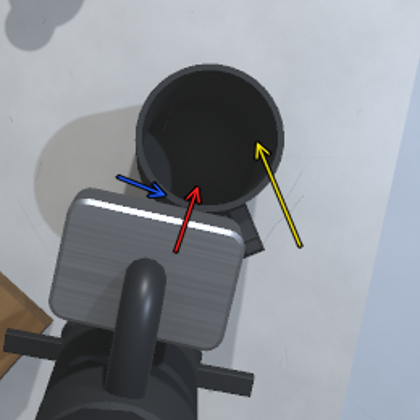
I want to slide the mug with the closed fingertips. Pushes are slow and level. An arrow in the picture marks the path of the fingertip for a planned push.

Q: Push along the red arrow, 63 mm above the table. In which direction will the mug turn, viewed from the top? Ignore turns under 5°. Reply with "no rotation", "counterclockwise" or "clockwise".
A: no rotation
